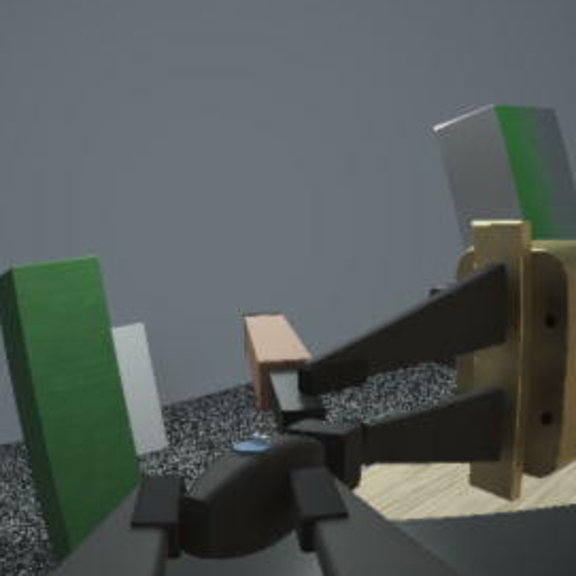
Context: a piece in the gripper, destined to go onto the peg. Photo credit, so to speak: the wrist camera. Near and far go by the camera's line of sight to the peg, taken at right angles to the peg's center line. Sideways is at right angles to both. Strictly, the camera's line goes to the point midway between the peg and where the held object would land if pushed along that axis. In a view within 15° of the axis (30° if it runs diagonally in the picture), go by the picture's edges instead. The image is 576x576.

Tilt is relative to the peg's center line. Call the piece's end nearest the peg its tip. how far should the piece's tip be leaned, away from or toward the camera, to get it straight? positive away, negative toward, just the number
-21°

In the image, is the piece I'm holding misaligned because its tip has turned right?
Yes

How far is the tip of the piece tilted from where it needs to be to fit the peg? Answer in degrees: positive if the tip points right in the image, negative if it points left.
+29°

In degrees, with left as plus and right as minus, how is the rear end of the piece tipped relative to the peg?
+29°

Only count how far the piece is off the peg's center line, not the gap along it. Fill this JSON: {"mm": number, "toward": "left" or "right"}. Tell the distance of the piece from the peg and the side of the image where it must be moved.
{"mm": 3.7, "toward": "left"}

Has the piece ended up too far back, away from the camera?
Yes
